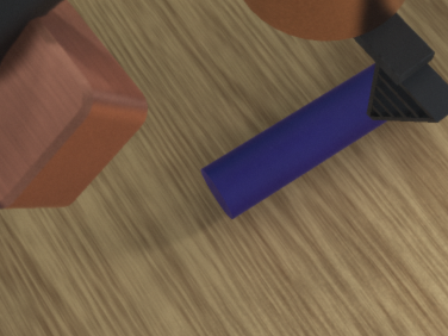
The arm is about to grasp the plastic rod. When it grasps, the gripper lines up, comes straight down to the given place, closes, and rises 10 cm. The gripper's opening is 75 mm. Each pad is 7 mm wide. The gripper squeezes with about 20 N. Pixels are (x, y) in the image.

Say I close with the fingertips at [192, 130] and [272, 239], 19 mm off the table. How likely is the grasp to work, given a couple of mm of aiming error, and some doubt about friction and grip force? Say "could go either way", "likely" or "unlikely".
likely
